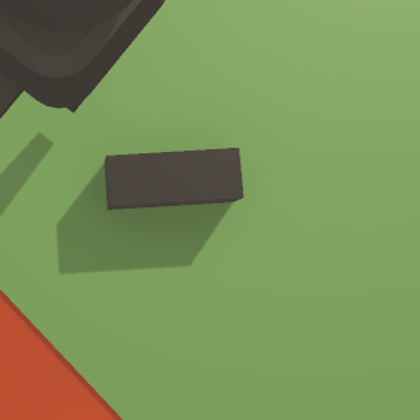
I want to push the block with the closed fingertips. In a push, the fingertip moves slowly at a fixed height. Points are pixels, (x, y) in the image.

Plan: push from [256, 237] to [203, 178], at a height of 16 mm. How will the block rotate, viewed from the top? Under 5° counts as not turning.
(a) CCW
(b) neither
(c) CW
a
